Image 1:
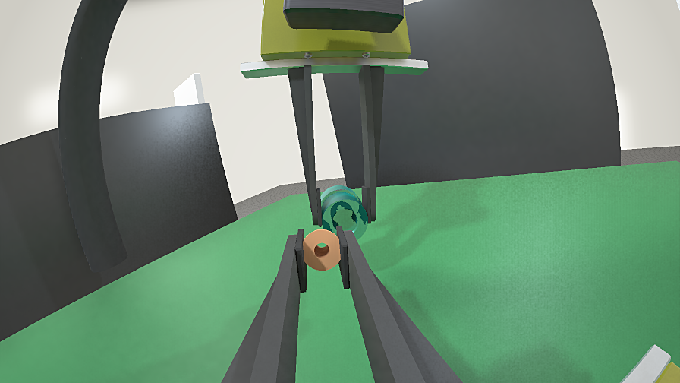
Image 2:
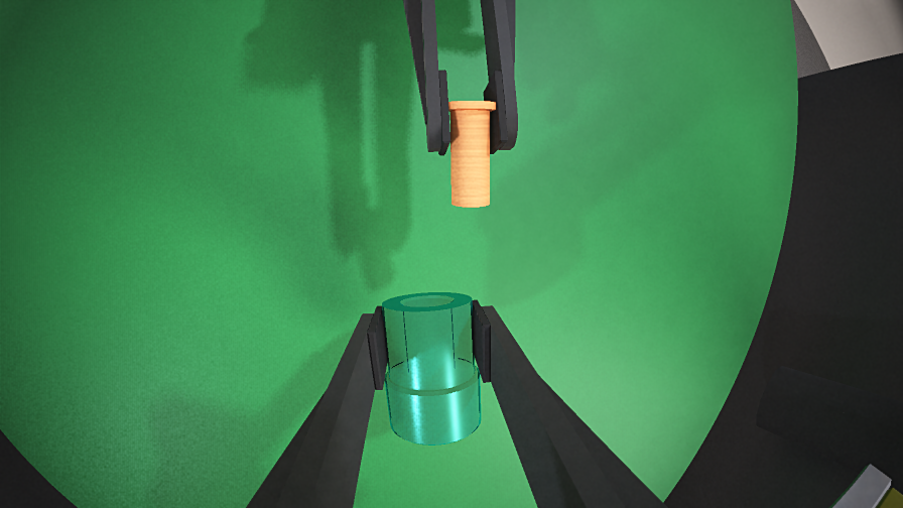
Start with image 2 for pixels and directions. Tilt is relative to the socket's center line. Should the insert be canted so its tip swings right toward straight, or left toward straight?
Right
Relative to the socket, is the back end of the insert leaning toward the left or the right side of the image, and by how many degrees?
Toward the right side, 2 degrees
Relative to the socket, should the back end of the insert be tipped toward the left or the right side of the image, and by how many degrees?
Toward the left side, 2 degrees
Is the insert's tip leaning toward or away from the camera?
It's leaning away from the camera.
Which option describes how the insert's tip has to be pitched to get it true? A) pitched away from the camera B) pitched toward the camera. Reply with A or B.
B
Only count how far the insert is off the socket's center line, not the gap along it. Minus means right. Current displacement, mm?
-14.1 mm
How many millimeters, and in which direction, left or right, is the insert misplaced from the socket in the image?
14.1 mm, right
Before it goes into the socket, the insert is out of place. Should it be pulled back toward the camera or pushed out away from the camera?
Pulled back
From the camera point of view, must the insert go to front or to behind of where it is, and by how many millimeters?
To front, 1.1 mm
